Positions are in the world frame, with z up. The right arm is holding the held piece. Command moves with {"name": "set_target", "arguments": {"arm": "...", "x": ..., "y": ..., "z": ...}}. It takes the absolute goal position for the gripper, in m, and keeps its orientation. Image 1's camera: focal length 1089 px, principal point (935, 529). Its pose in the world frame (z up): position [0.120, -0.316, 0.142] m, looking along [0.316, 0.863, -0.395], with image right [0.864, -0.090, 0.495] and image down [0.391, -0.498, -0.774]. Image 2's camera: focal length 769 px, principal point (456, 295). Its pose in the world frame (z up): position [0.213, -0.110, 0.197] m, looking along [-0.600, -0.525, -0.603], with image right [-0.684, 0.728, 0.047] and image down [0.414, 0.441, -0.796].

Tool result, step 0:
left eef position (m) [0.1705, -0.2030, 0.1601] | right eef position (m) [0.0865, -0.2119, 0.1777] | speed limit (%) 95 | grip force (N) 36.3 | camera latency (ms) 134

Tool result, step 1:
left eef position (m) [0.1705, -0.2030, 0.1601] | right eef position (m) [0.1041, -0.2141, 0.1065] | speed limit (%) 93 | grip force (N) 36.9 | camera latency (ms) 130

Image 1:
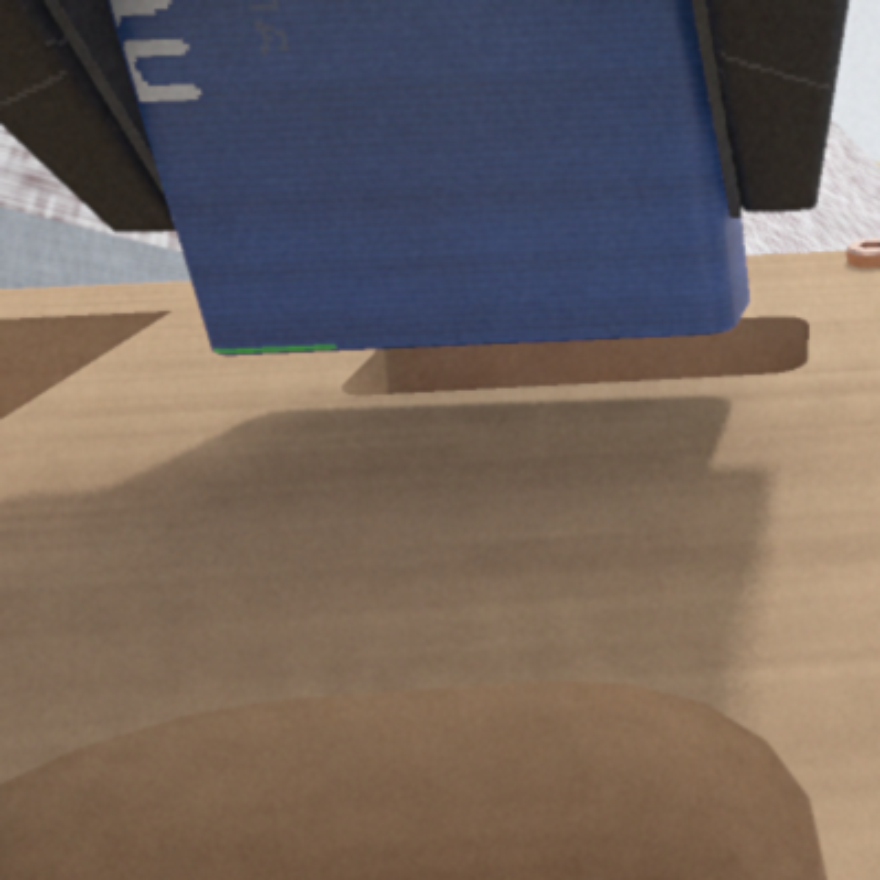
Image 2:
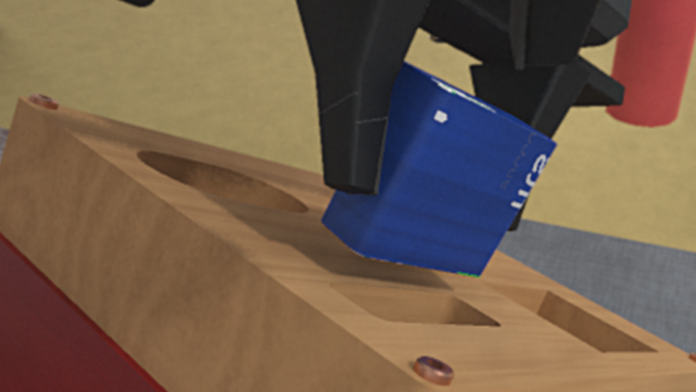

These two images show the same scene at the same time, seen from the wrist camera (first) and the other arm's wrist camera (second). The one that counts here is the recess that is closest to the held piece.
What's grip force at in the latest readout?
36.9 N
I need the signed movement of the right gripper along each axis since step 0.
[0.0176, -0.0022, -0.0712]
